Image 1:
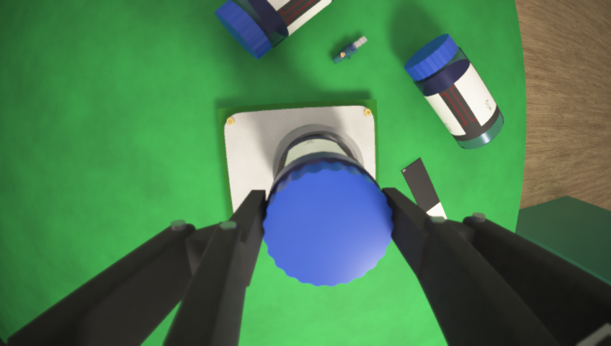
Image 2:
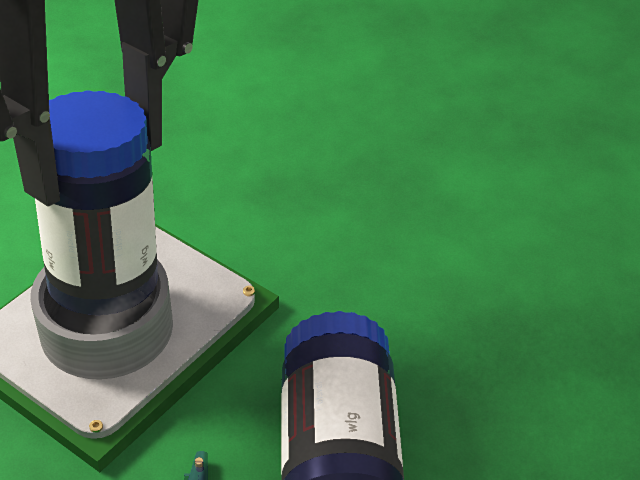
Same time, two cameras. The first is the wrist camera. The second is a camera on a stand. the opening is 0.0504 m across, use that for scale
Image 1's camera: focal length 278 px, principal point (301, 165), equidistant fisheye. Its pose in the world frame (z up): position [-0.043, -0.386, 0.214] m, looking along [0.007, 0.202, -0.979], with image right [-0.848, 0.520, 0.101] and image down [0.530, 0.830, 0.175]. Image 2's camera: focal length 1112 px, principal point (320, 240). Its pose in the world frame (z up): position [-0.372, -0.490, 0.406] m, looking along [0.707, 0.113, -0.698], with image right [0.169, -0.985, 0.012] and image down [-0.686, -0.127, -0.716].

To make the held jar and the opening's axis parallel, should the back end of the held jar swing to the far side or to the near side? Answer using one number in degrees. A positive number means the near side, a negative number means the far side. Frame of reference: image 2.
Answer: +5
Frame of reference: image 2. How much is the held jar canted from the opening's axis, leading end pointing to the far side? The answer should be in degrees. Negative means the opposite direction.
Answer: -5
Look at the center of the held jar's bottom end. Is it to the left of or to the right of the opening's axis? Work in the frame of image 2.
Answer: right
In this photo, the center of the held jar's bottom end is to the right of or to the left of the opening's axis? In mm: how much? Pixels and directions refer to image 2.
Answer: right, 2.0 mm
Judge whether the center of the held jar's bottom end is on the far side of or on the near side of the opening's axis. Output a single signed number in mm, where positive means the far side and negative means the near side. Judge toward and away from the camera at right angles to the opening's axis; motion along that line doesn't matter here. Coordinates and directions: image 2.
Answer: +1.6
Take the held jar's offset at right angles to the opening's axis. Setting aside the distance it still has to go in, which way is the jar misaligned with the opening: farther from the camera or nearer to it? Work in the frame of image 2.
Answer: Farther
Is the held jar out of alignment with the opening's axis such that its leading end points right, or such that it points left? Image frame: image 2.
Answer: left
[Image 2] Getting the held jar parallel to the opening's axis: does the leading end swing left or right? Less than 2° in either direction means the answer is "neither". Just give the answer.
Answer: right
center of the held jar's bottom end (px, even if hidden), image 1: (316, 173)
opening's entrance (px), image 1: (319, 172)
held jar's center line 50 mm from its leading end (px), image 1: (322, 200)
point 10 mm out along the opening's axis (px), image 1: (322, 175)
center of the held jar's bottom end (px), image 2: (103, 281)
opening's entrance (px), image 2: (99, 289)
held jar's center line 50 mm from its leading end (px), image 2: (94, 191)
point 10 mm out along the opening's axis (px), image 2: (96, 273)
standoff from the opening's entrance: 2.6 mm
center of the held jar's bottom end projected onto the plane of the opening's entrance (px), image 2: (103, 285)
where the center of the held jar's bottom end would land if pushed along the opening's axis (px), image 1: (315, 172)
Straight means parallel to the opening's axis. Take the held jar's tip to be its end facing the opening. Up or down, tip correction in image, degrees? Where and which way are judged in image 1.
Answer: Down 2°
